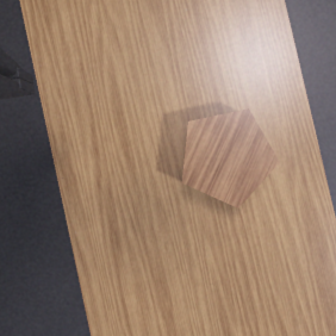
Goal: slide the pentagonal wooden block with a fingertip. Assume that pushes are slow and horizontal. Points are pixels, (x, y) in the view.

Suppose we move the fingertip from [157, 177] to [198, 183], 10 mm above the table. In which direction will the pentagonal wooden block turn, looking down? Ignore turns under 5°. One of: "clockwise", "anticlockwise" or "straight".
anticlockwise
